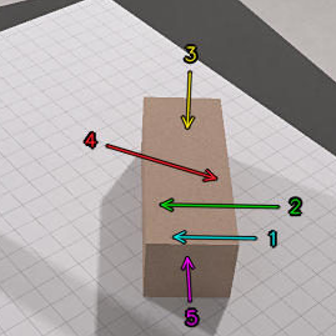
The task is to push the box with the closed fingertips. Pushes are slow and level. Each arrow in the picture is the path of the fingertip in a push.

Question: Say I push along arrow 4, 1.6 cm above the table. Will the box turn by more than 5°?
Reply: Yes
